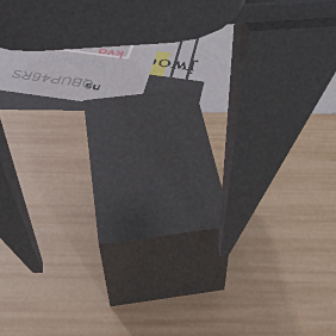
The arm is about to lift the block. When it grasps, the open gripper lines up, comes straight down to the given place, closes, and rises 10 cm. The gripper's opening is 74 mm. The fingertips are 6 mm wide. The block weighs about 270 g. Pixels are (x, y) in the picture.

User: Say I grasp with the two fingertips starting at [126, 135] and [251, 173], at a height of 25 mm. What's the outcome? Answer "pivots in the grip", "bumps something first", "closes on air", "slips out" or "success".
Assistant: bumps something first
